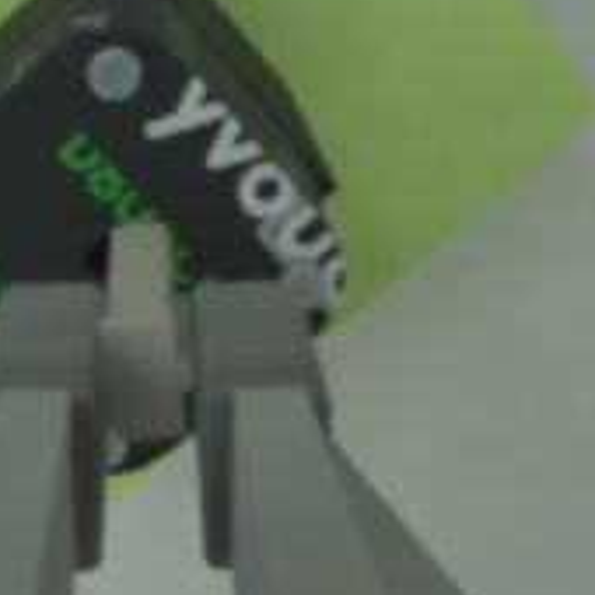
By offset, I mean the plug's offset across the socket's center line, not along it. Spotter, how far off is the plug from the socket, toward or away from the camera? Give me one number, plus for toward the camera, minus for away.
+2.6 mm
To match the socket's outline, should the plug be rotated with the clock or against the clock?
against
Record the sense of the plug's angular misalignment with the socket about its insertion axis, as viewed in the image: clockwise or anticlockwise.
clockwise
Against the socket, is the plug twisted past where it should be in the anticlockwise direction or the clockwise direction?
clockwise
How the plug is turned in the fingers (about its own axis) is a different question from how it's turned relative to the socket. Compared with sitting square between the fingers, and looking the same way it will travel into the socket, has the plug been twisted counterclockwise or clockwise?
counterclockwise
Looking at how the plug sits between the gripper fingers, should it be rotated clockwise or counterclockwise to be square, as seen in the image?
Clockwise
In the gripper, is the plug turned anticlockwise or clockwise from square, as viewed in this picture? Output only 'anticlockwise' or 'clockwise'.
anticlockwise
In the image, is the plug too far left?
No
